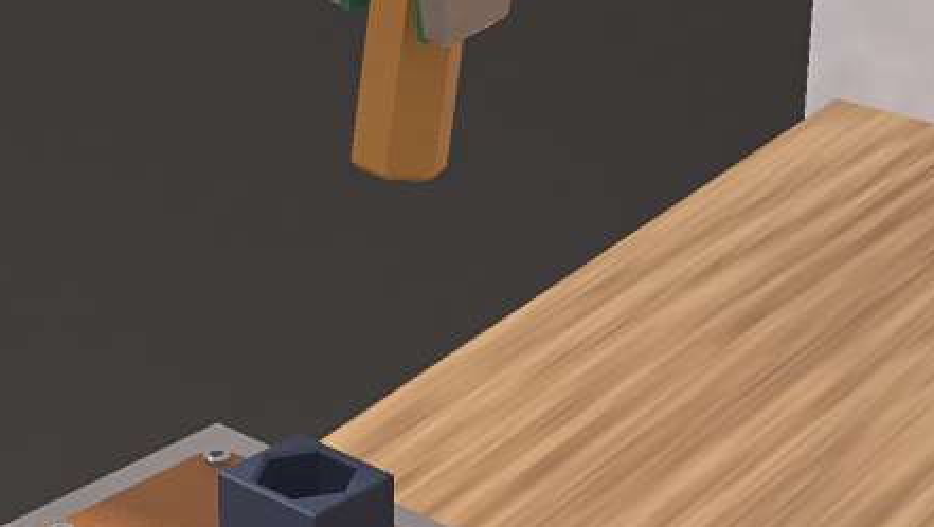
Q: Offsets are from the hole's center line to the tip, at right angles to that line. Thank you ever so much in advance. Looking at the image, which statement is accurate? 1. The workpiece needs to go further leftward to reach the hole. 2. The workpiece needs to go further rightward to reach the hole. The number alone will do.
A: 1
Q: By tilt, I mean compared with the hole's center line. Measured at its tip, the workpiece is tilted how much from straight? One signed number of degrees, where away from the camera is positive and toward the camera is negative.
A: -7°
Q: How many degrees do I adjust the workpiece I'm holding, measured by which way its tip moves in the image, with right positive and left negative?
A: 6°
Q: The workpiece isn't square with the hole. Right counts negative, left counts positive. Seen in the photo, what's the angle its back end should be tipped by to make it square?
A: 6°
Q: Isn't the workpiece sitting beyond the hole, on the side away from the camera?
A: Yes
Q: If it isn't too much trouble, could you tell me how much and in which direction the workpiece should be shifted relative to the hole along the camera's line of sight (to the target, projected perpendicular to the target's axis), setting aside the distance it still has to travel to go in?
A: 7.4 mm toward the camera
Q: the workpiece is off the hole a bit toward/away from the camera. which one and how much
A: away, 7.4 mm
